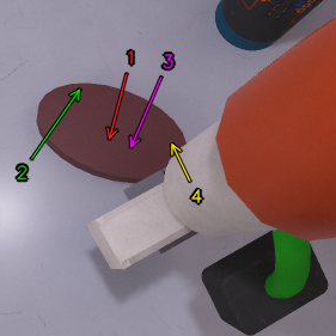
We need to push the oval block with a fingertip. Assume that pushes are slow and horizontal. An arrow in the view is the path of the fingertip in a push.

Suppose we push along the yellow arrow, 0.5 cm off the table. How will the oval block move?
It slides, and turns counterclockwise by about 15° (seen from above).
